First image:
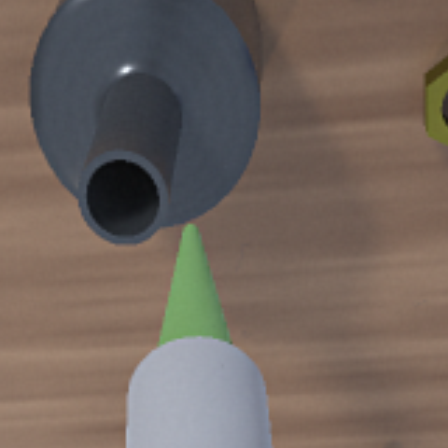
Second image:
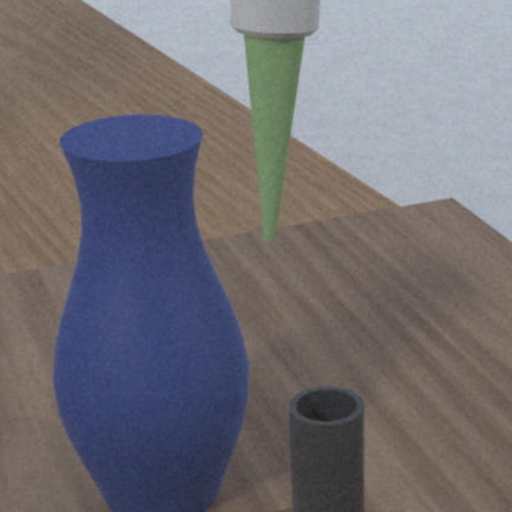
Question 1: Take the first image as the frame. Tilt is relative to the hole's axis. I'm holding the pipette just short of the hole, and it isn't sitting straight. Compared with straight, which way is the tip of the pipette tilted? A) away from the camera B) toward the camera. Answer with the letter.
B
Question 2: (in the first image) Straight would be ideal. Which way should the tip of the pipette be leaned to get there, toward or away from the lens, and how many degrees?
Away from the lens, 3°
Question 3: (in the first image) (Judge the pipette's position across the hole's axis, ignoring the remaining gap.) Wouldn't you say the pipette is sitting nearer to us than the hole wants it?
Yes
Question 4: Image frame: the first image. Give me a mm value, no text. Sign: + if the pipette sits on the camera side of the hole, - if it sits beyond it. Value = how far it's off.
9.3
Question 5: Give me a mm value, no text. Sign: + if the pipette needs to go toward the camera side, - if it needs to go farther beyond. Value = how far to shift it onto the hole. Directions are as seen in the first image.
-9.3
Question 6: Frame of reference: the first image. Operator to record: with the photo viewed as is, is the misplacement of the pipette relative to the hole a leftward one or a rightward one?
Rightward
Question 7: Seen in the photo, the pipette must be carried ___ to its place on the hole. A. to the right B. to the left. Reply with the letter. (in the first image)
B
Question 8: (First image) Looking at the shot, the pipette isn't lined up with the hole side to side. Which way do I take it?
Left
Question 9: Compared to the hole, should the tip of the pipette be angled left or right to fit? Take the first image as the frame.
Right.
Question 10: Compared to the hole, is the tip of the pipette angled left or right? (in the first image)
Left.
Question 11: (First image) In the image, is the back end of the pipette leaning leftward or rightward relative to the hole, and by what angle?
Rightward, 5°
